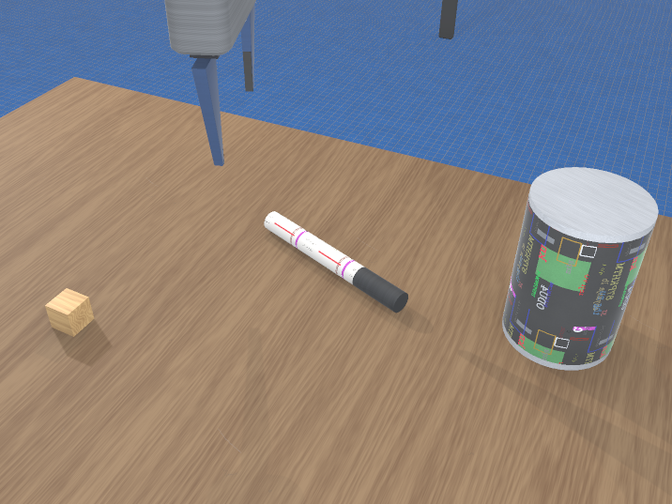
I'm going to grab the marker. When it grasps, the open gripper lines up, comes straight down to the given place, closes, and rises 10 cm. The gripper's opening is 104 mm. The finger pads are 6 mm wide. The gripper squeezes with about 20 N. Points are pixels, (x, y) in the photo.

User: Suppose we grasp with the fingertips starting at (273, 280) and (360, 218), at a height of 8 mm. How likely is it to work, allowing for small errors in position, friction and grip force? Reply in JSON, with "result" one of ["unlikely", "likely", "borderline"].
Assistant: {"result": "borderline"}
